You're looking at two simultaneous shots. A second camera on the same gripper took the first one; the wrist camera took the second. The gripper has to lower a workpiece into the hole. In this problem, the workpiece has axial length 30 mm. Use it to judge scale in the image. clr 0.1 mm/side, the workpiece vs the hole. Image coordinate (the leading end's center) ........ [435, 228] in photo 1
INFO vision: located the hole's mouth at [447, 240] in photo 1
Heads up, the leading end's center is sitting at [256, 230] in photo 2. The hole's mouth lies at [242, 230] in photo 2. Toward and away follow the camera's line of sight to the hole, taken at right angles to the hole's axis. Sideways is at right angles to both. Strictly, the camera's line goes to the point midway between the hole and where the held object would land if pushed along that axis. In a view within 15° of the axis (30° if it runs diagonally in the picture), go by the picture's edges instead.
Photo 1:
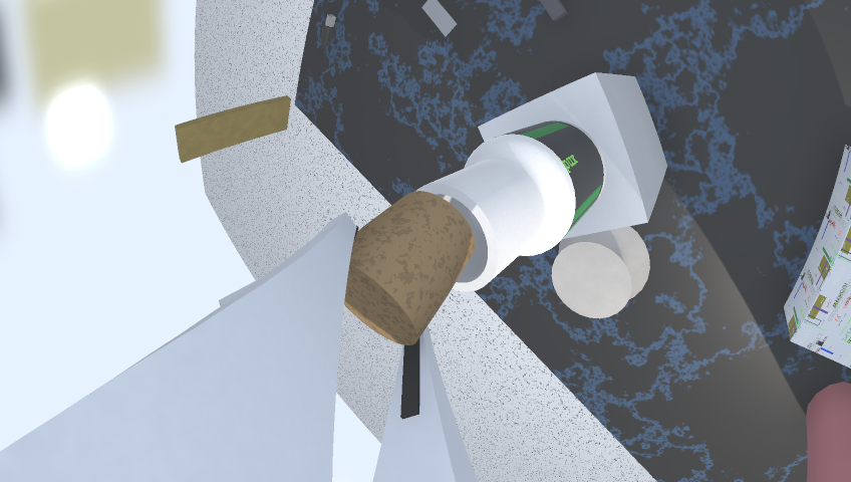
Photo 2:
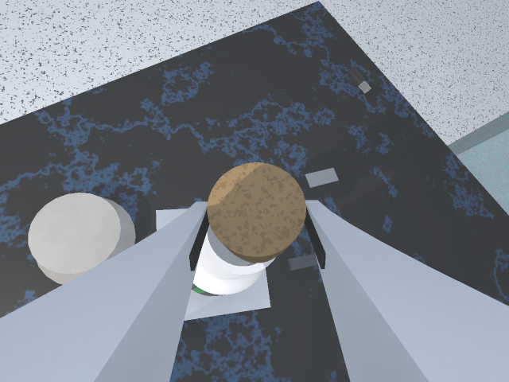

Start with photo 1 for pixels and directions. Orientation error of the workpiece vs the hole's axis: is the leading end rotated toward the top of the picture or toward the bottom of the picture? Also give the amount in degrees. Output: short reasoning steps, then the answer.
Leading end at [435, 228]
20 mm back along its center line: [392, 276]
If it were straight, that would be at [383, 258]
The difference has a component of 20.0 px toward the bottom of the picture
At about 4.01 px/mm, that's 20.0 / 4.01 = 5.0 mm
Its rear end leans asin(5.0 / 20) = 14° that way, so its leading end points toward the top of the picture
=> up, 14 deg
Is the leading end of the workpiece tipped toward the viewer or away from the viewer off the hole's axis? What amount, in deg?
toward, 6 deg
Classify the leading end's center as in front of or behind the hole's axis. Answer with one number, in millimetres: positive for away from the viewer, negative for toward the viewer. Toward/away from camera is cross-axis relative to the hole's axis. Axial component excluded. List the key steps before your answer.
Photo 1: leading end at [435, 228], hole at [447, 240]
Photo 2: leading end at [256, 230], hole at [242, 230]
Let g be the gap along the axis, d the offset away from photo 1's camera, and s the offset downward in photo 1
s ≈ -4.6 mm
In photo 1 it looks 1.0 mm out along the axis: 0.73 g + 0.68 d + 0.02 s = 1.0
In photo 2 it looks 4.1 mm across the axis (down is positive): -0.89 d - 0.45 s = 4.1
Solving: g = 3.6 mm, d = -2.3 mm
=> -2.3
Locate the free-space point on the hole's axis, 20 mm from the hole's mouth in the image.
[398, 270]
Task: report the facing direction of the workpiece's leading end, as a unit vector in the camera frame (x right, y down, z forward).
[0.57, -0.63, 0.53]
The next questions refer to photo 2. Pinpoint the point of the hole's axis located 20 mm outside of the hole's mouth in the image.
[255, 217]
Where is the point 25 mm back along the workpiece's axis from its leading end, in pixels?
[256, 211]
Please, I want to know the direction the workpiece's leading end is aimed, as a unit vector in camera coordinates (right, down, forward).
[0.01, 0.36, 0.93]
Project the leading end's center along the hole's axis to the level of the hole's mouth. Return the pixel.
[254, 232]
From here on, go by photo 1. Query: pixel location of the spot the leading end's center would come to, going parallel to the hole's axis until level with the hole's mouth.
[443, 223]
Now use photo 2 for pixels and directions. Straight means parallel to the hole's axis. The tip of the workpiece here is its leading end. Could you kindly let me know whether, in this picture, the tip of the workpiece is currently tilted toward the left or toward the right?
The tip is tilted toward the right.
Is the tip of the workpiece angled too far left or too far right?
Too far right
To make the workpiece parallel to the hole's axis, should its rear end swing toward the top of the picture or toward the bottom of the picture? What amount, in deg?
down, 1 deg
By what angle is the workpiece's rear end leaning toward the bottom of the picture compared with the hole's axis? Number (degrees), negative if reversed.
-1
